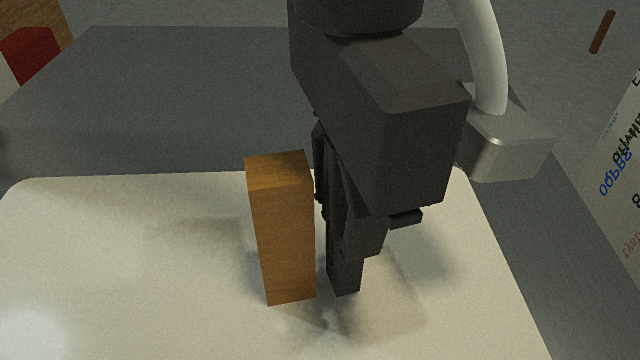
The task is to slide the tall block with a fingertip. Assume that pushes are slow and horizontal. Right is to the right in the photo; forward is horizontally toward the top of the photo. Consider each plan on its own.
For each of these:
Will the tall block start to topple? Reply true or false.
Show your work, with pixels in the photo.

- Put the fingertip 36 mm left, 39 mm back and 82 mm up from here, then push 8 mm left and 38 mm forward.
Center of mass: [284, 235]
Path: [273, 250] to [263, 192]
The push is 87 mm up, and the edge of the base is 14 mm past the center of mass.
Tipping takes table friction over about 0.2, and most tables have more.
Answer: true

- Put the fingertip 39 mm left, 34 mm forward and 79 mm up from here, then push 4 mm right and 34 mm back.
Center of mass: [284, 235]
Path: [278, 155] to [280, 195]
The push is 85 mm up, and the edge of the base is 13 mm past the center of mass.
Tipping takes table friction over about 0.2, and most tables have more.
Answer: true
